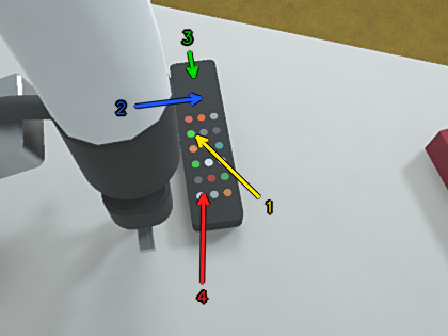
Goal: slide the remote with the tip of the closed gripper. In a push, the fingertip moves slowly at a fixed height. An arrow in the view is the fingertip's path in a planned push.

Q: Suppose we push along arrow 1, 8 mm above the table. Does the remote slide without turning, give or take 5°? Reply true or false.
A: false
